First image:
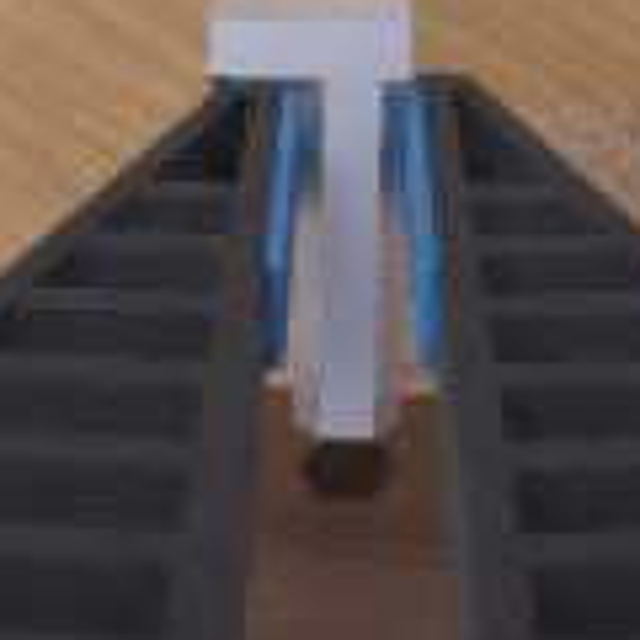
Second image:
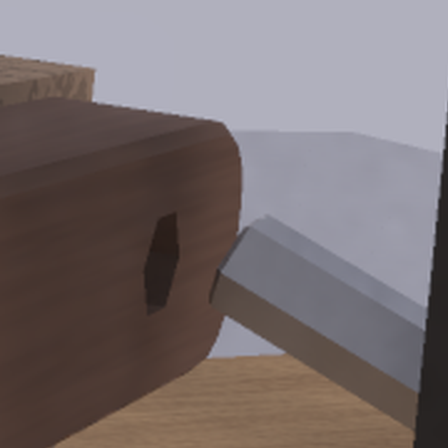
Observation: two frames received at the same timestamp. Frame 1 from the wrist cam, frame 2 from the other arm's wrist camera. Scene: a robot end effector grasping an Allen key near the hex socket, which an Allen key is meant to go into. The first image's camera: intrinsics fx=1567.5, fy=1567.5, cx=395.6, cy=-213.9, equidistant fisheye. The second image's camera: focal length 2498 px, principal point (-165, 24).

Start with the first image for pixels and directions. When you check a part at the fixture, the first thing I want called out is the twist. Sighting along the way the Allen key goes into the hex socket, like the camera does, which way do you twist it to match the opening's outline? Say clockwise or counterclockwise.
clockwise
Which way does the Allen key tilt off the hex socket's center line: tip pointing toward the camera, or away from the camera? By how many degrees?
21.4 degrees toward
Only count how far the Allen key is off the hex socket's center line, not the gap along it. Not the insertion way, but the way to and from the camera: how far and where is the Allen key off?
2 mm too close to the camera
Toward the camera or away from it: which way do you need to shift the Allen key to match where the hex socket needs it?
Away
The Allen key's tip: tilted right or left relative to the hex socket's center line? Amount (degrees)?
2.9 degrees left
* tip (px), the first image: (346, 428)
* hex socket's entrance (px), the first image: (348, 468)
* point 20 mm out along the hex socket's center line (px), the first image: (341, 284)
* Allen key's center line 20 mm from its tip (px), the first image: (350, 198)
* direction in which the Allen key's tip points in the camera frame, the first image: [-0.02, 1.00, -0.08]
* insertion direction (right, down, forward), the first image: [0.01, 0.96, 0.29]
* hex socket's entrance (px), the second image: (161, 263)
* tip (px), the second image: (234, 256)
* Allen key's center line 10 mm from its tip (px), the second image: (341, 321)
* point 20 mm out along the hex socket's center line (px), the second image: (403, 306)
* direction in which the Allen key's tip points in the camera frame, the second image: [-0.80, -0.48, 0.36]
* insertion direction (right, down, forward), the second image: [-0.90, -0.13, 0.43]
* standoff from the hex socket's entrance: 6 mm
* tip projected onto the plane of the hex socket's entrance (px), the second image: (163, 244)
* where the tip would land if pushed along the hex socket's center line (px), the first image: (348, 480)
